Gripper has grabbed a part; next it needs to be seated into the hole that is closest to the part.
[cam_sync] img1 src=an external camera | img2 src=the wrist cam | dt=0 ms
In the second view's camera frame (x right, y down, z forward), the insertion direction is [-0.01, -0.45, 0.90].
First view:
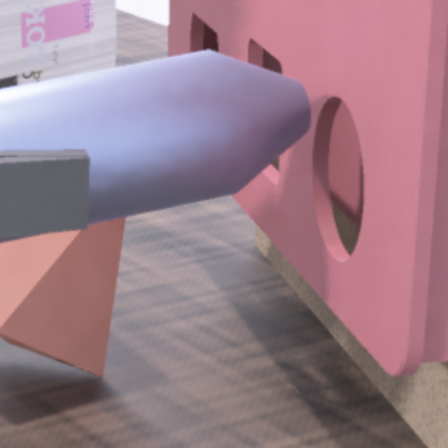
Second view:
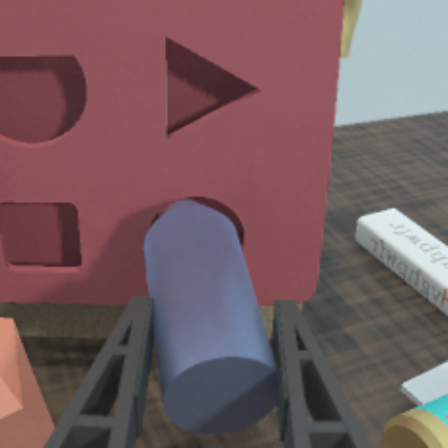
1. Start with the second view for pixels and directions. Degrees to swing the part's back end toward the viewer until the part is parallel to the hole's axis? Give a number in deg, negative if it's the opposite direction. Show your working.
If it were straight, the part would be seen about 29° from end-on
It's seen about 35° from end-on
Its back end leans 35 - 29 = 6° away from the viewer, so its tip points toward the viewer
Final answer: 6
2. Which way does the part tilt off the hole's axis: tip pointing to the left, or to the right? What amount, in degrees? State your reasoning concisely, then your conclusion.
Tip at [184, 213]
50 mm back along its center line: [214, 360]
If it were straight, that would be at [182, 342]
The difference has a component of 32.1 px to the right
At about 5.25 px/mm, that's 32.1 / 5.25 = 6.1 mm
Its back end leans asin(6.1 / 50) = 7° that way, so its tip points to the left
Final answer: left, 7°
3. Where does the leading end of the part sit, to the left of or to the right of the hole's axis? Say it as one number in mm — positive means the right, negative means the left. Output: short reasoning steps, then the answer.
Tip at [184, 213], hole at [196, 239]
Gap along the axis ≈ 5.6 mm
Pushed straight in, it lands at [184, 202]
Its miss has a component of 11.5 px to the left
Scale that way ≈ 3.88 px/mm
Offset = 11.5 / 3.88 = 3.0 mm
Final answer: -3.0
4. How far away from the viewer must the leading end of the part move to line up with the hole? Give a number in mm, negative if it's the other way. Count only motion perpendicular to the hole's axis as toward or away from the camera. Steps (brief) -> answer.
The second view: tip at [184, 213], hole at [196, 239]
The first view: tip at [299, 106], hole at [337, 179]
Let g be the gap along the axis, d the offset away from the second view's camera, and s the offset to the right in the second view
s ≈ -3.0 mm
In the second view it looks -6.6 mm out along the axis: 0.52 g + 0.85 d + 0.01 s = -6.6
In the first view it looks 5.1 mm out along the axis: 0.95 g + 0.09 d - 0.3 s = 5.1
Solving: g = 5.5 mm, d = -11.1 mm
Final answer: 11.1
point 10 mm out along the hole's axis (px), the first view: [275, 183]
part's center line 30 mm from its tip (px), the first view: [116, 143]
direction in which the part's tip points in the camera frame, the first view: [0.94, -0.22, 0.24]
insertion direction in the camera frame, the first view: [0.98, -0.08, 0.18]
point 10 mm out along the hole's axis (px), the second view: [196, 260]
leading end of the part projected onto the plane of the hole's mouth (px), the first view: [334, 104]
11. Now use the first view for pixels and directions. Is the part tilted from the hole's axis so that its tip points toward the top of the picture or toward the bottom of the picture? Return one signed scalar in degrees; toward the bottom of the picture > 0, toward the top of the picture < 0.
-7
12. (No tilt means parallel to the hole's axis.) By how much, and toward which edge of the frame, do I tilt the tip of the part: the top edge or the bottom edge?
7° toward the bottom edge
